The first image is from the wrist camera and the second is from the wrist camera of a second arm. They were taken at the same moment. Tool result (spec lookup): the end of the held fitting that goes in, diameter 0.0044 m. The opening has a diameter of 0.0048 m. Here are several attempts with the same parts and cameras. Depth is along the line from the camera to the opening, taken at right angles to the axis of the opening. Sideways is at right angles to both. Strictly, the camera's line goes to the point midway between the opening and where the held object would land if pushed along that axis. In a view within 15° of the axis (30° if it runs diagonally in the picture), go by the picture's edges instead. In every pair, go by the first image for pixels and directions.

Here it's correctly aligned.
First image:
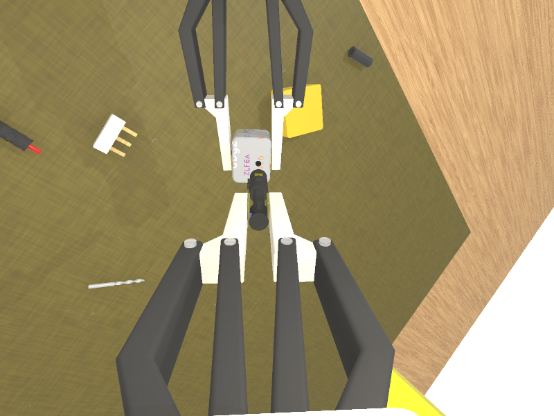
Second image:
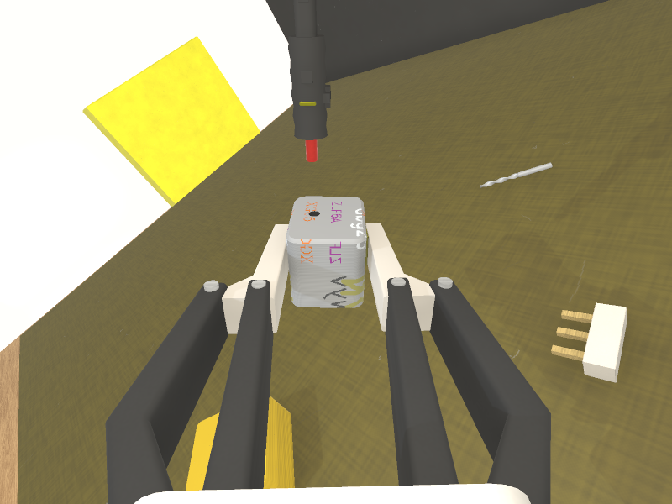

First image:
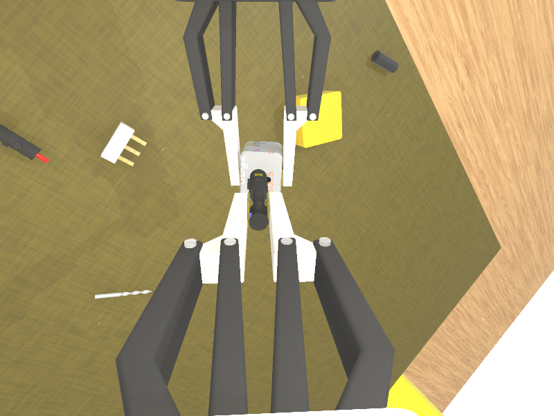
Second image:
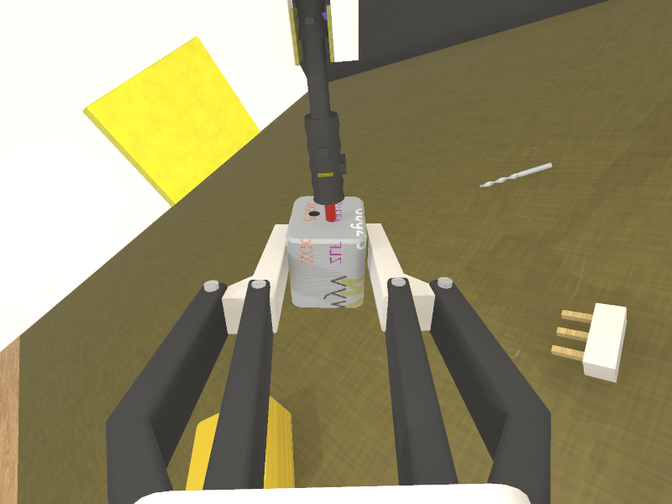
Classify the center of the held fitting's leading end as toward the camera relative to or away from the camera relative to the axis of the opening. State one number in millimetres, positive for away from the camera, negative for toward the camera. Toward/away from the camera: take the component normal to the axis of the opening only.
-4
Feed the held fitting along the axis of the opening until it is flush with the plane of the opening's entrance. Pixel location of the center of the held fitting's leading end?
(258, 172)
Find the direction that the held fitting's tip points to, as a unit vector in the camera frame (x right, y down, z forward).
[-0.05, -0.43, 0.90]

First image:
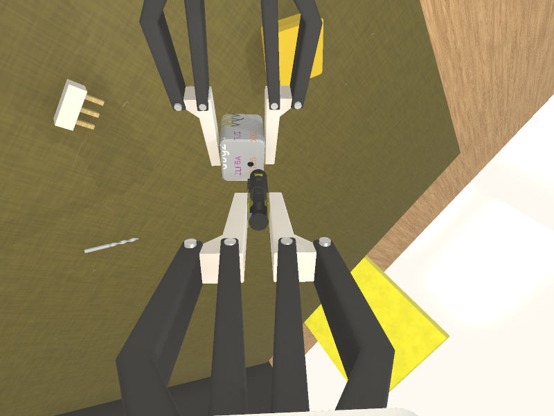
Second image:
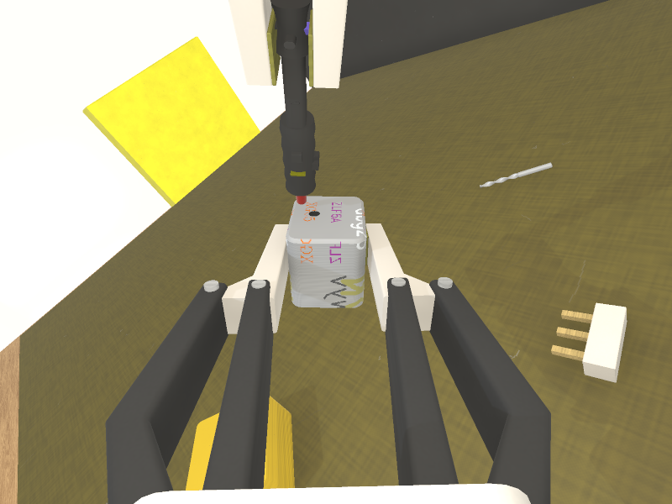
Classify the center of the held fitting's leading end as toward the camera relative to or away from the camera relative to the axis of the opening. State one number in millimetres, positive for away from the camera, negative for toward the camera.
+6
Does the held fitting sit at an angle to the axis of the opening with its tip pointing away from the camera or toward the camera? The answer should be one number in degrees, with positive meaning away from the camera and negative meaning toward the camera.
+22
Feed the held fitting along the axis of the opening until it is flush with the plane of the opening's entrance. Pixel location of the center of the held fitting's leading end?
(258, 170)
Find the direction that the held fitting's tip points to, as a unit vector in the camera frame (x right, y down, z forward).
[-0.05, -0.43, 0.90]

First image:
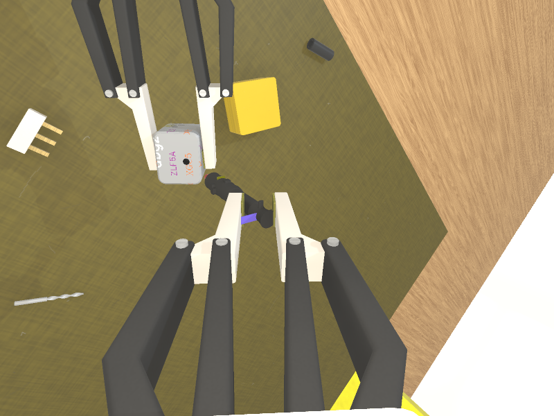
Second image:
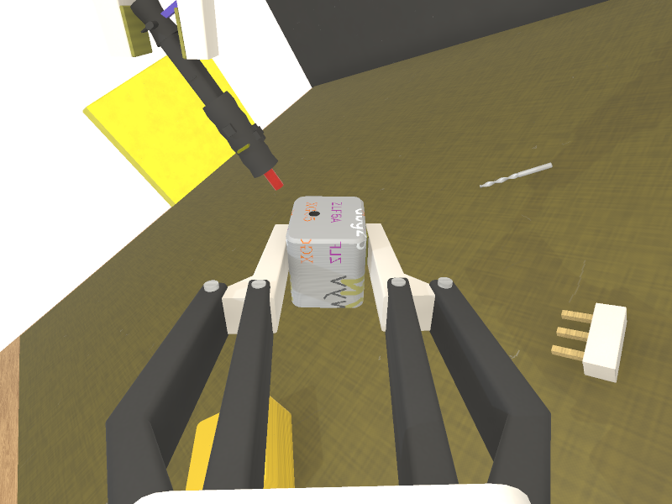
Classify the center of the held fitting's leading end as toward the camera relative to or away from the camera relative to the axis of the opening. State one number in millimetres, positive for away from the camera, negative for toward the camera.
+1
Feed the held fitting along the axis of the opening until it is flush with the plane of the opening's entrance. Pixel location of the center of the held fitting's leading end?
(208, 173)
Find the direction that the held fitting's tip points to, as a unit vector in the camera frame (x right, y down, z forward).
[-0.58, -0.36, 0.73]

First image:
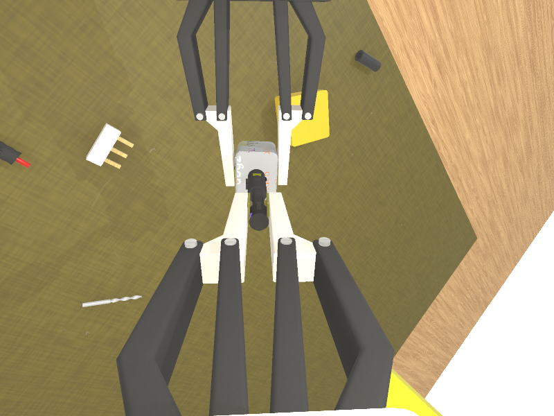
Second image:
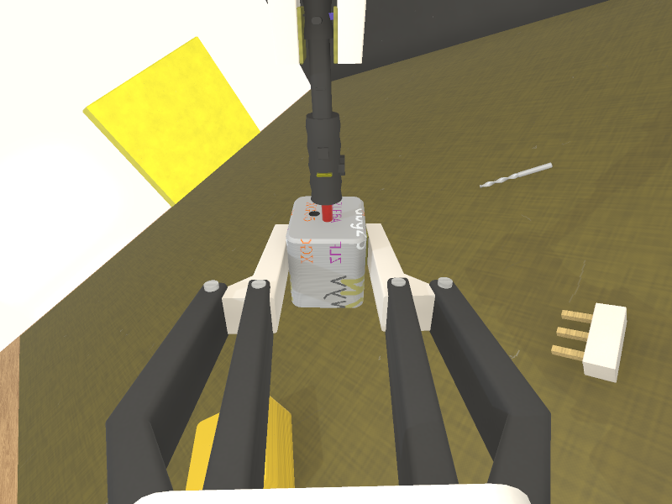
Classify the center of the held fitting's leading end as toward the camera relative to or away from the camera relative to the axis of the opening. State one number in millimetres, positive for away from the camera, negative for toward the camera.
-5
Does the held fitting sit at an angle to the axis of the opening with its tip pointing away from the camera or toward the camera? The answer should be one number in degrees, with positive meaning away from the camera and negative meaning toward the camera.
0
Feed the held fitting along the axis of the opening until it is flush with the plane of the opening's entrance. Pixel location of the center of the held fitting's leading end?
(256, 172)
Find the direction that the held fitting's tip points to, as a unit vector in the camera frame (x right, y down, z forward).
[-0.08, -0.43, 0.90]
